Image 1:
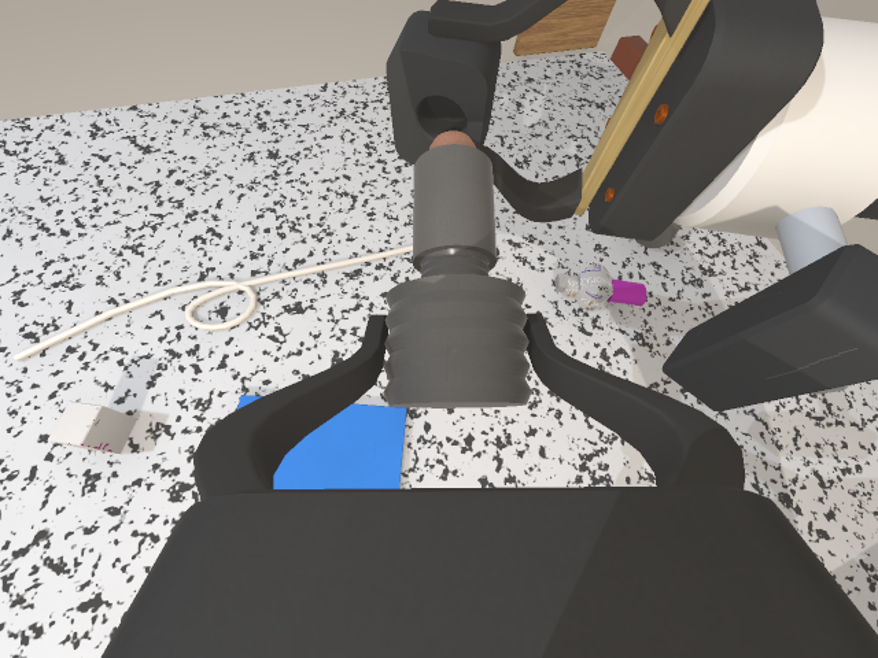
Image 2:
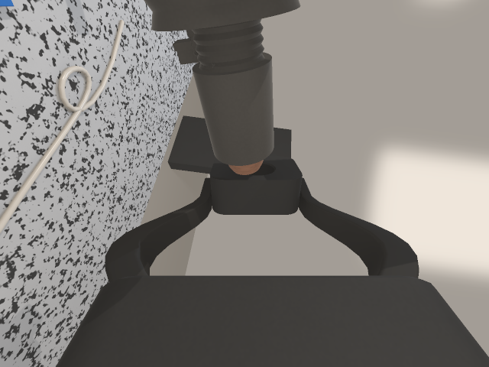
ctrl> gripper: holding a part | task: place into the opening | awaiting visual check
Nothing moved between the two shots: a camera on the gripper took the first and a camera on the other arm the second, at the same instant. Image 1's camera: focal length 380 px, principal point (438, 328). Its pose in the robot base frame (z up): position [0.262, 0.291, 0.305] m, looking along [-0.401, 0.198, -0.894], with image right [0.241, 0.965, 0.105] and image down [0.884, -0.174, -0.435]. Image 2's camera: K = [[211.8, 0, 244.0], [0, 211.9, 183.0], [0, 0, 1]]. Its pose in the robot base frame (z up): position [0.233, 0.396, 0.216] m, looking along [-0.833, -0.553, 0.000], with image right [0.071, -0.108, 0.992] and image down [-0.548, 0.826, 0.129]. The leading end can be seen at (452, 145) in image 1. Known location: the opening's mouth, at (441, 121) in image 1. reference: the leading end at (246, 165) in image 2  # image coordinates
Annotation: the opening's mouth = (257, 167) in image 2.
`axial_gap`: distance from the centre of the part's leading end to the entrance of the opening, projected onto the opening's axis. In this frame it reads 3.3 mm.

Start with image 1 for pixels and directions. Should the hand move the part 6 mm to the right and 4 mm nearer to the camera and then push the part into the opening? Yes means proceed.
No. That move goes the wrong way. Tilt the part's back end 18° to the left and 2° nearer to the camera, pivoting on its leading end. Shift the part 6 mm to the left and 4 mm nearer to the camera. Then slide it straight in.
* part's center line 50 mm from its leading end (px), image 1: (454, 280)
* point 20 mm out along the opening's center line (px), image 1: (423, 166)
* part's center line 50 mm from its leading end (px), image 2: (228, 41)
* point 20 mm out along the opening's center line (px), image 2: (258, 127)
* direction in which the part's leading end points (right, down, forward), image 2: [0.12, 0.72, 0.68]
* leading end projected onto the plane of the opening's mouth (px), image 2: (246, 171)
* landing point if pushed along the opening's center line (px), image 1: (454, 138)

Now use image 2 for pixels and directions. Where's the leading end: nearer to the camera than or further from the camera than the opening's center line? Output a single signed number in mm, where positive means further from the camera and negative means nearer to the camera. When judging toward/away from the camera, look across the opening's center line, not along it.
-5

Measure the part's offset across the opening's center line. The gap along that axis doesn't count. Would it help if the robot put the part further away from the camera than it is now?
Yes

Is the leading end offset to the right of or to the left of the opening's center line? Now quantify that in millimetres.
left, 5 mm

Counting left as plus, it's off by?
5 mm

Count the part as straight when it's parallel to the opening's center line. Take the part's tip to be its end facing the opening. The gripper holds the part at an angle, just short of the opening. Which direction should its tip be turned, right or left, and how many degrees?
Left, 6 degrees

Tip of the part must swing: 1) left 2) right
1
